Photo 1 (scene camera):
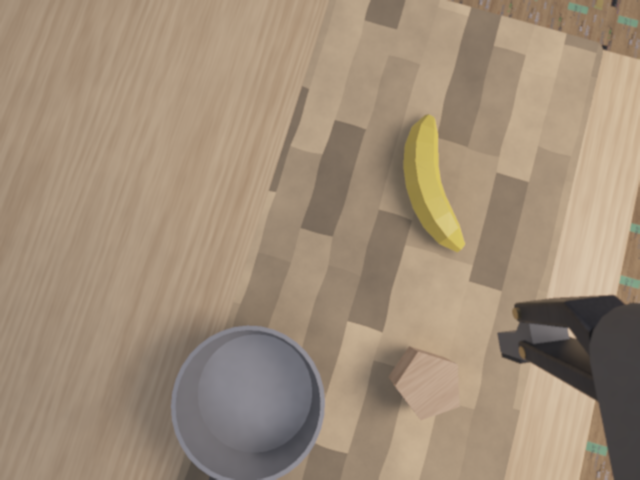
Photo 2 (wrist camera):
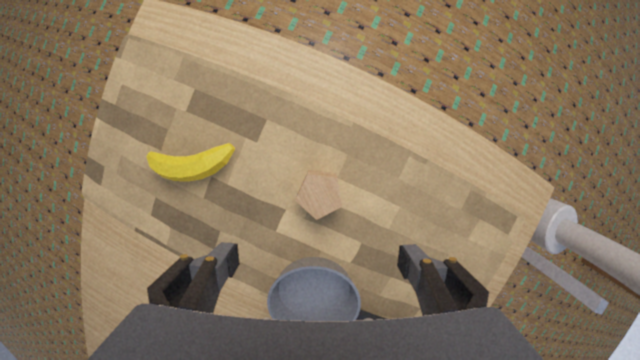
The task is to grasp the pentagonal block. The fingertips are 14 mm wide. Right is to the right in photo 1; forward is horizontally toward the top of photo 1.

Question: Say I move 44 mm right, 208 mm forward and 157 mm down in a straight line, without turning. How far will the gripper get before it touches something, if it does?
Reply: All the way
